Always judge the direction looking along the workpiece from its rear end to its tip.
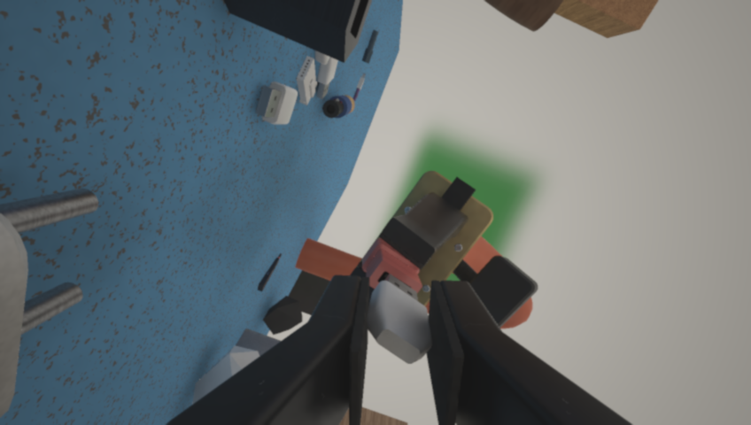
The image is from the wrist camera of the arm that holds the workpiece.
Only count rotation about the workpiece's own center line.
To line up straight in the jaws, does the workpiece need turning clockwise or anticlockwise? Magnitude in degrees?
32° anticlockwise

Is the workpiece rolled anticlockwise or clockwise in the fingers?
clockwise
